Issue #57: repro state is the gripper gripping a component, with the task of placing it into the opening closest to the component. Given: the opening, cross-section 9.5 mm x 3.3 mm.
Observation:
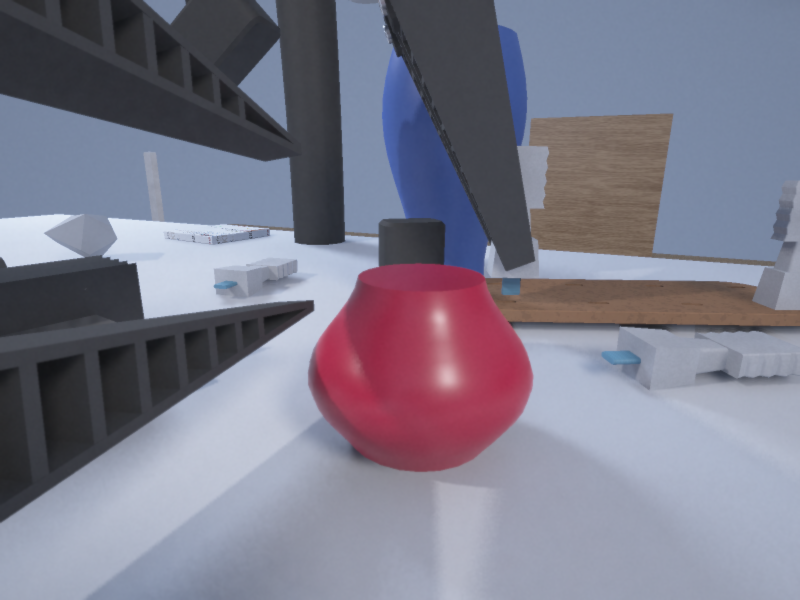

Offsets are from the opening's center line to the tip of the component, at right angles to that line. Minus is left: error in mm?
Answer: 1.7 mm

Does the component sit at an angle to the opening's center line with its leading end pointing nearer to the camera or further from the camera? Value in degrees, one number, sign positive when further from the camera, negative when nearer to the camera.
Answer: 0

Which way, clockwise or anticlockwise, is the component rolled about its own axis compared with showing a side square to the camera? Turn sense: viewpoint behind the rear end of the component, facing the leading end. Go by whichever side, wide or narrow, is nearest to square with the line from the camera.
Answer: anticlockwise
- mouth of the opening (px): (506, 301)
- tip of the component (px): (510, 294)
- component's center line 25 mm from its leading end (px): (514, 239)
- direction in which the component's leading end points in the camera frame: [-0.01, 0.96, 0.27]
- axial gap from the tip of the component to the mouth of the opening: 3.6 mm
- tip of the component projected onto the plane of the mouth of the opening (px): (509, 301)
